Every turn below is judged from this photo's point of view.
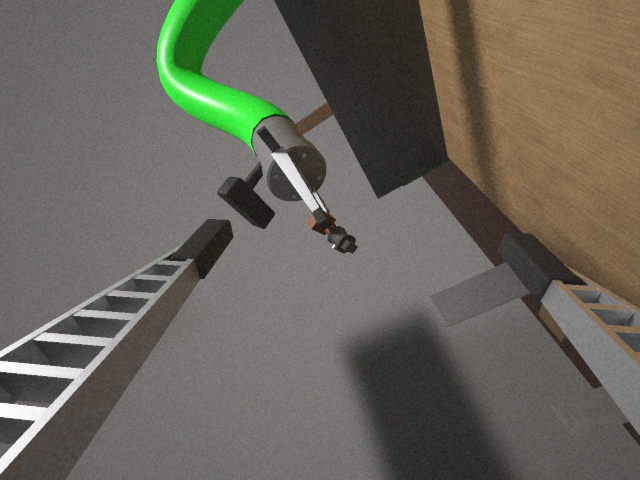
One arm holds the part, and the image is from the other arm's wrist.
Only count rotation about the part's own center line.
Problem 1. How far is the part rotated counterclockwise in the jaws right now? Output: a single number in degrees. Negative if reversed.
15
